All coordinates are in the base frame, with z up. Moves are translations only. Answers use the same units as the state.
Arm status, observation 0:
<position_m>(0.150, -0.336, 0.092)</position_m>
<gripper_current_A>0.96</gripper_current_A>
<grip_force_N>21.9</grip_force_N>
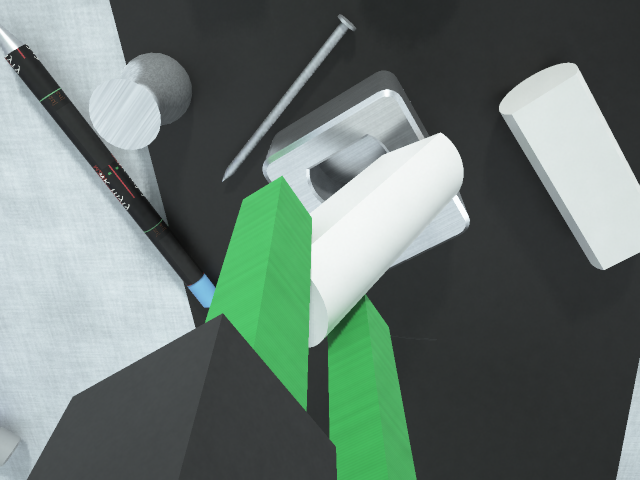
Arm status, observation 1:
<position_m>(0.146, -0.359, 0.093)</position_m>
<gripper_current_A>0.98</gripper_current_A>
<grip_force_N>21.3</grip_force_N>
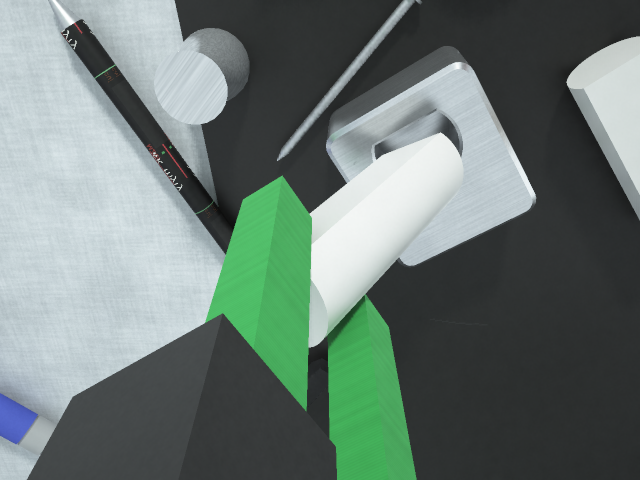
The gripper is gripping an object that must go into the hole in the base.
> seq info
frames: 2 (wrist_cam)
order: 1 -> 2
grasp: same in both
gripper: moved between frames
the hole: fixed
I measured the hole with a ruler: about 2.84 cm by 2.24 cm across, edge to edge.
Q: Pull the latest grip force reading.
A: 21.3 N
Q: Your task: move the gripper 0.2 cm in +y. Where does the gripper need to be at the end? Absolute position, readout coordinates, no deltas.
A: (0.146, -0.357, 0.093)
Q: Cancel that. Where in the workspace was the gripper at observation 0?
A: (0.150, -0.336, 0.092)
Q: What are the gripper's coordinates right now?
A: (0.146, -0.359, 0.093)
